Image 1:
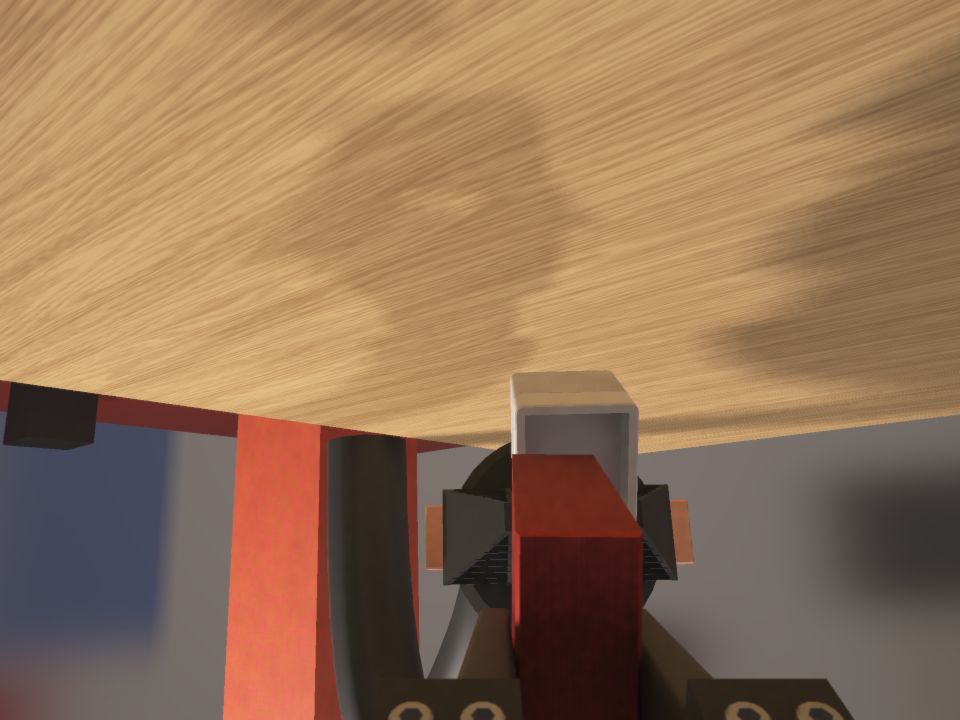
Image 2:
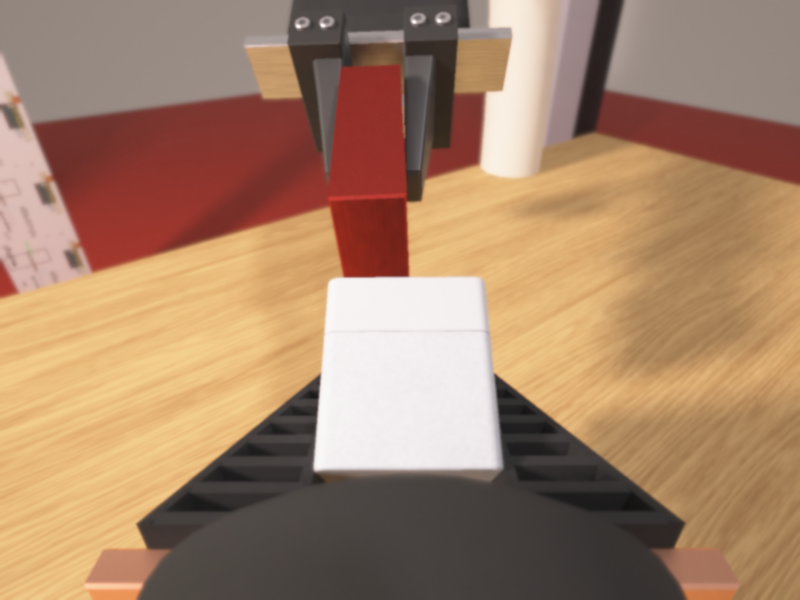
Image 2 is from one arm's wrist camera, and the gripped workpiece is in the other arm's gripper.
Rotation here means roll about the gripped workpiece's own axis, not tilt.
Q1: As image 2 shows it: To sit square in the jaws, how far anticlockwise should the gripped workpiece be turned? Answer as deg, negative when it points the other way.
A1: 0
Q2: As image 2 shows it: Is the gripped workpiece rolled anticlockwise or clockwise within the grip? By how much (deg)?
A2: 0°
